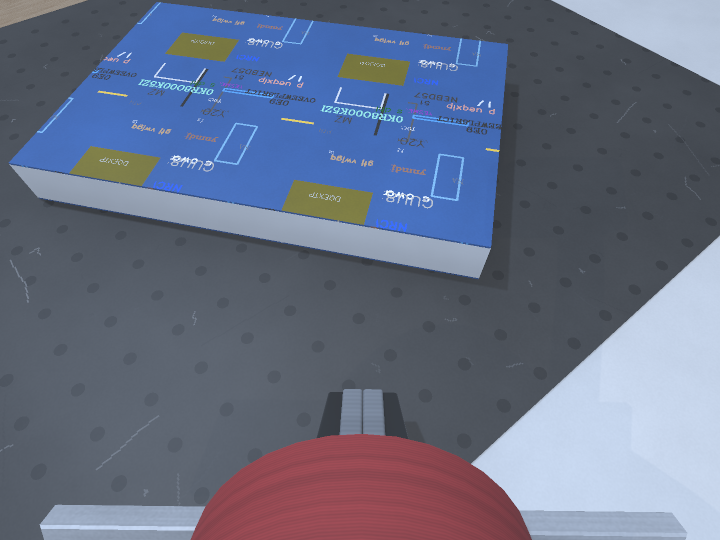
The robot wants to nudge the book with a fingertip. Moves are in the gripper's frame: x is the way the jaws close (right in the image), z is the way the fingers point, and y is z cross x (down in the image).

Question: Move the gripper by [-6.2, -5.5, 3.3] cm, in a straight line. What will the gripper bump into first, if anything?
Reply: Nothing
